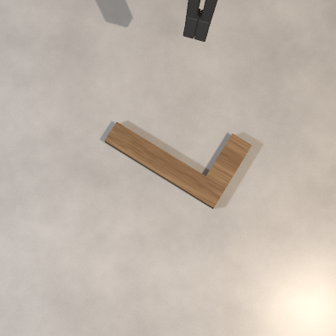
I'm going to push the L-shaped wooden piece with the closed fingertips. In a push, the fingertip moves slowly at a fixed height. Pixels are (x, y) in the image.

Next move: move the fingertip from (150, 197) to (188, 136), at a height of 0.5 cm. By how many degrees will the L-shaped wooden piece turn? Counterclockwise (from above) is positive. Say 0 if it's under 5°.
-25
